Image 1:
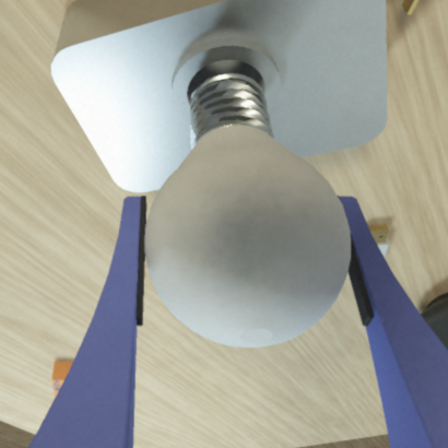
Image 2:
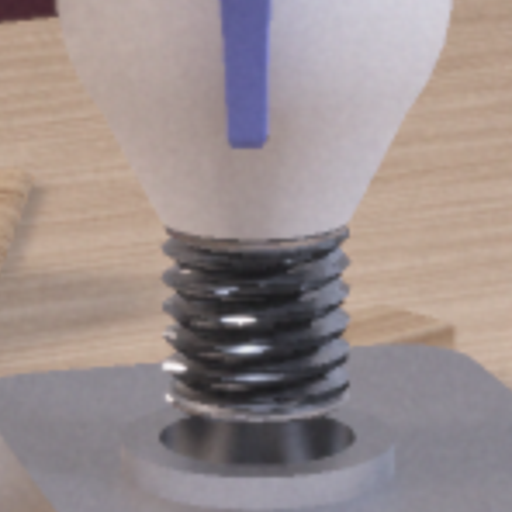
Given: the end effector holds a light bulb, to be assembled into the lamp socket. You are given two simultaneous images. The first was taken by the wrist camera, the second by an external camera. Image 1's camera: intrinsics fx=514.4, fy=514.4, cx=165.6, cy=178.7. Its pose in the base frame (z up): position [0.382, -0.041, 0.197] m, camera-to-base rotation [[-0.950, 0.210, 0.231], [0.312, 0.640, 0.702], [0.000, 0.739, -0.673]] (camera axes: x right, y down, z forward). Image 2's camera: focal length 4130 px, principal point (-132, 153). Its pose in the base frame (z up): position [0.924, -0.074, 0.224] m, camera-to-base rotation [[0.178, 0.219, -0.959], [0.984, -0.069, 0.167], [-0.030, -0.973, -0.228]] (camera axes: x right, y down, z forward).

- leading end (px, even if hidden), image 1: (227, 102)
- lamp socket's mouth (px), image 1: (225, 92)
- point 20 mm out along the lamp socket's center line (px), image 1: (230, 131)
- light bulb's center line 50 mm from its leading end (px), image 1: (241, 219)
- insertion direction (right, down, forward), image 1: [0.00, -0.74, 0.67]
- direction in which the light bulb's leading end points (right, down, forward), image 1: [0.00, -0.74, 0.67]
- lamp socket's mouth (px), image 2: (257, 436)
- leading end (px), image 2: (257, 399)
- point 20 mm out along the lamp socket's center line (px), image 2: (255, 296)
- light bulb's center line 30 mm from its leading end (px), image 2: (255, 187)
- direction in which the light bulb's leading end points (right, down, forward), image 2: [0.03, 0.97, 0.23]
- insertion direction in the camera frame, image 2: [0.03, 0.97, 0.23]
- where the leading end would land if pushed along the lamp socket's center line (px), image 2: (257, 436)
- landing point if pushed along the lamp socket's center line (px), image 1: (225, 92)
